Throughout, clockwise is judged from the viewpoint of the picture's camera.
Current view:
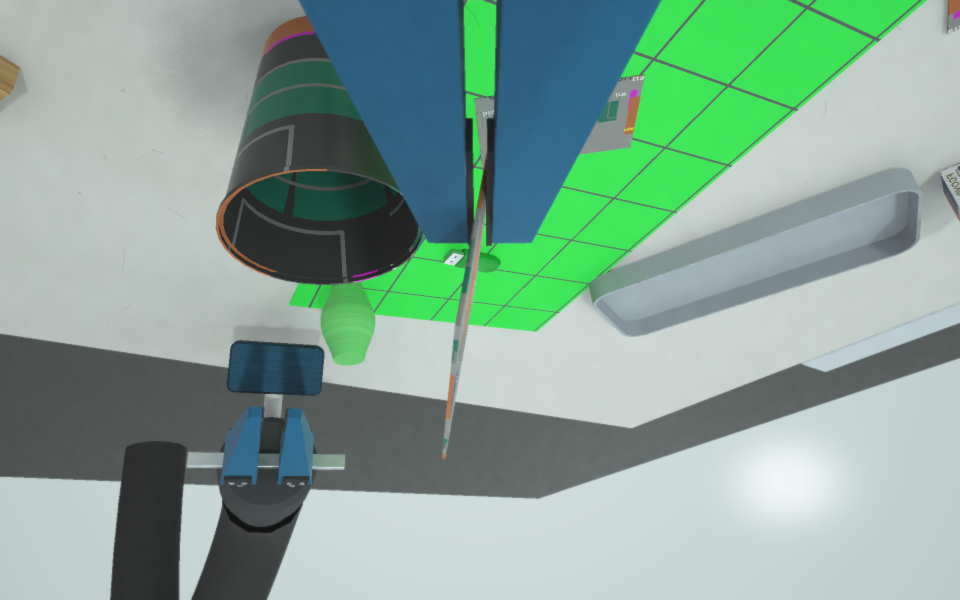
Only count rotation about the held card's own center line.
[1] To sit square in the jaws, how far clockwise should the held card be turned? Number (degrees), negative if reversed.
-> -8
